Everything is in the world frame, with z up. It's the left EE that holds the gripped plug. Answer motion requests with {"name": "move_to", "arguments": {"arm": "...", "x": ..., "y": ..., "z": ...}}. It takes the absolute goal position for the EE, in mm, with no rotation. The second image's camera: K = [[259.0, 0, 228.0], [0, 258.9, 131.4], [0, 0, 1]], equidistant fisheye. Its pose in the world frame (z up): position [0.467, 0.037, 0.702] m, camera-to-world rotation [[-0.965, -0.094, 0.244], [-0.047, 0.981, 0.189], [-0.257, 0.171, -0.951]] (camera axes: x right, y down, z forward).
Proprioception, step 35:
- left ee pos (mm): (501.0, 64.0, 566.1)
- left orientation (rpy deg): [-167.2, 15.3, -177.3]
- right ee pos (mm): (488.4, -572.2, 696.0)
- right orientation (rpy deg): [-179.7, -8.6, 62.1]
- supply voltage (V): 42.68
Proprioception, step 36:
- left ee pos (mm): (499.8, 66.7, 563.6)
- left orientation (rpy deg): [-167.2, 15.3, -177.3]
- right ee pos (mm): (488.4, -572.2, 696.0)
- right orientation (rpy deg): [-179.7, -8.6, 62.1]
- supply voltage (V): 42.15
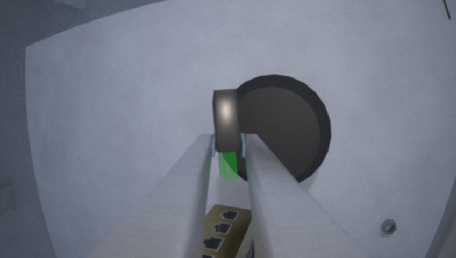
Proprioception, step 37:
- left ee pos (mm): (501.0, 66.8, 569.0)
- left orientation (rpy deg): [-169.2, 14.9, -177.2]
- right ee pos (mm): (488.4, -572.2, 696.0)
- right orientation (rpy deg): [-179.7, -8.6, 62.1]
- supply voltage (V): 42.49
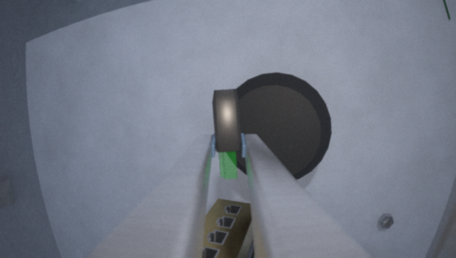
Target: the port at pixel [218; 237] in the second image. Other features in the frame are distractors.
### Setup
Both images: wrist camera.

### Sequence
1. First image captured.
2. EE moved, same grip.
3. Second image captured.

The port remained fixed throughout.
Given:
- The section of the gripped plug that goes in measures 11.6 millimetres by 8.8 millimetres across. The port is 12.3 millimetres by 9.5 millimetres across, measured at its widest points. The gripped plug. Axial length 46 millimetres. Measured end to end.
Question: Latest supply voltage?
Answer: 42.49 V
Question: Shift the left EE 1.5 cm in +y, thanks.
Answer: {"name": "move_to", "arguments": {"arm": "left", "x": 501.0, "y": 81.8, "z": 569.0}}
